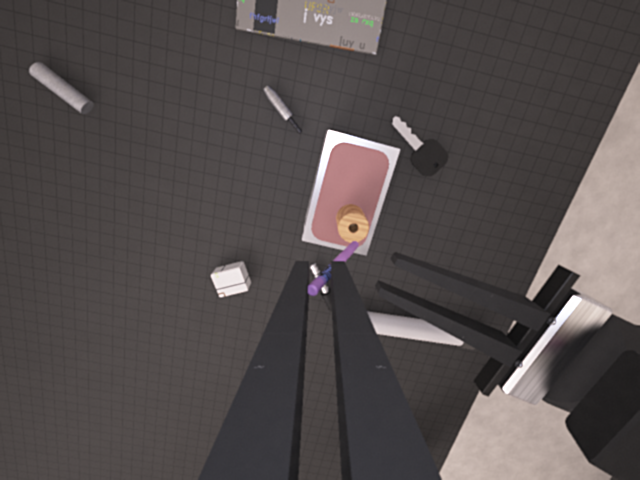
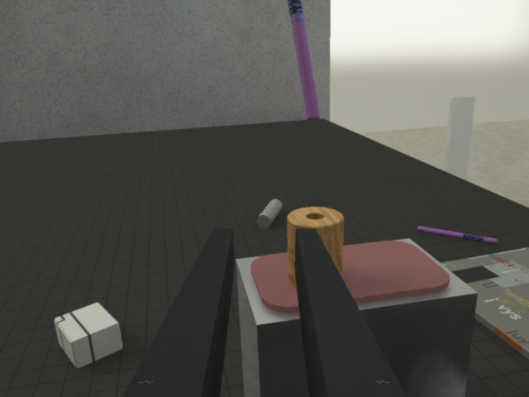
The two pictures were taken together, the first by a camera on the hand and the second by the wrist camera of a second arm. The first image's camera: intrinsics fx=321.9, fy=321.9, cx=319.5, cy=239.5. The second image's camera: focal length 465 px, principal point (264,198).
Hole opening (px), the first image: (353,228)
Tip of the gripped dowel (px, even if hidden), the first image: (355,244)
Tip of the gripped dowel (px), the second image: (313,119)
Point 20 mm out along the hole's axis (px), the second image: (315,155)
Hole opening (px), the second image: (315,215)
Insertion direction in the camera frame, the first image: [0.00, -0.33, 0.94]
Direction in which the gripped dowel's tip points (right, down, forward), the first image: [0.36, -0.27, 0.89]
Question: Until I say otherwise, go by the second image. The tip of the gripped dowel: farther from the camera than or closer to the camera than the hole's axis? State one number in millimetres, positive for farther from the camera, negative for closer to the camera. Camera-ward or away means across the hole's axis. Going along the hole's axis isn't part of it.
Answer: 2.6
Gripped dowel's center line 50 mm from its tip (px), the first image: (316,285)
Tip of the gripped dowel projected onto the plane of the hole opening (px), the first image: (349,226)
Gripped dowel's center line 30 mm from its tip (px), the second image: (298,23)
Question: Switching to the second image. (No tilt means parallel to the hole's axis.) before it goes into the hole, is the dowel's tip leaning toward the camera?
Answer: yes
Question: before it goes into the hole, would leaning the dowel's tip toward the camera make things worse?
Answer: yes
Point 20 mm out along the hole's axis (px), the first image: (357,239)
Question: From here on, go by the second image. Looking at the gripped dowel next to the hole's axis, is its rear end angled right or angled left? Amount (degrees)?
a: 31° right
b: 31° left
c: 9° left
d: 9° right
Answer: c
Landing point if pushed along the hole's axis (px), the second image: (314,213)
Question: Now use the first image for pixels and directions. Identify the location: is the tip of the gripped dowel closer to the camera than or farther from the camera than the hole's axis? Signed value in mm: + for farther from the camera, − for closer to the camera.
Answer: -1.7
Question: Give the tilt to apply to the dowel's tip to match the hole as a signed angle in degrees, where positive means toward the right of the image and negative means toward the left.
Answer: -20°
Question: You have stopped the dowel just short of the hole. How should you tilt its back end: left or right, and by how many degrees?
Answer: Right, 20°
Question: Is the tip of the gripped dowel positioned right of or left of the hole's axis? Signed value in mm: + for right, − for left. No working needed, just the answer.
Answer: -1.9
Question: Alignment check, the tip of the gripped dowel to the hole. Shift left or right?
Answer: Right
